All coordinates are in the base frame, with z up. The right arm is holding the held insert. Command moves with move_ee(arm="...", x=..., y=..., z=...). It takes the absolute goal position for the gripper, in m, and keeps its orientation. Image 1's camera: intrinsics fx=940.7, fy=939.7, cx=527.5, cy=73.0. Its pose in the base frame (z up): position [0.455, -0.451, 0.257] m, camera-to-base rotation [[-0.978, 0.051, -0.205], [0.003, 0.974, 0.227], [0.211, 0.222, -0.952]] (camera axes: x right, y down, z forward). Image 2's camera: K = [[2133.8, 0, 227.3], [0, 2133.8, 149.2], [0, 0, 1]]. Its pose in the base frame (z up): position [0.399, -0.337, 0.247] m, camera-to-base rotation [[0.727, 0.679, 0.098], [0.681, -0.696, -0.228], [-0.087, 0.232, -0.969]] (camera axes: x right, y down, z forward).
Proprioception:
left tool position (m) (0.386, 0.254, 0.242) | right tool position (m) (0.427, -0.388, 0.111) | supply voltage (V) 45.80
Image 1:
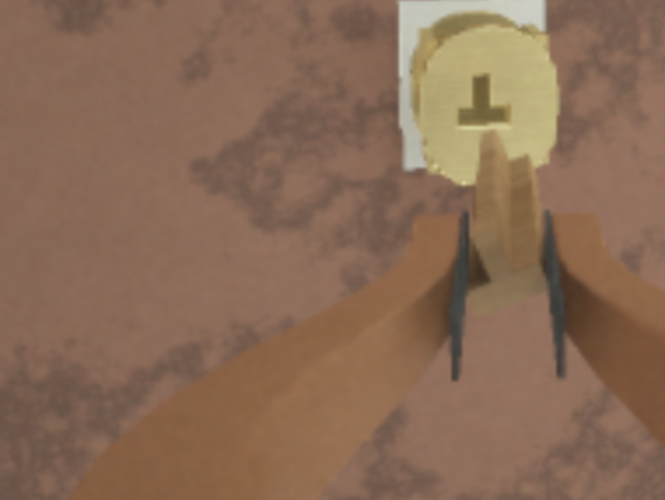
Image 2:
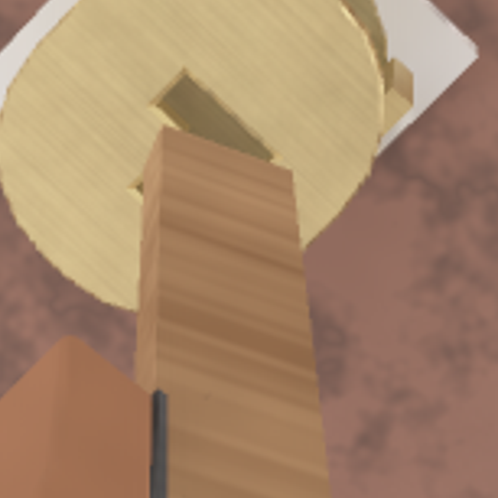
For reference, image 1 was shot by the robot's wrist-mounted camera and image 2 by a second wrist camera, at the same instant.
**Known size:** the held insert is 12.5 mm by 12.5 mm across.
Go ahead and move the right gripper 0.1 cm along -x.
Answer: move_ee(arm="right", x=0.426, y=-0.388, z=0.111)

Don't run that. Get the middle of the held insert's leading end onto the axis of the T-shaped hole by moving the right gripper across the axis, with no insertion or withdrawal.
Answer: move_ee(arm="right", x=0.426, y=-0.393, z=0.111)
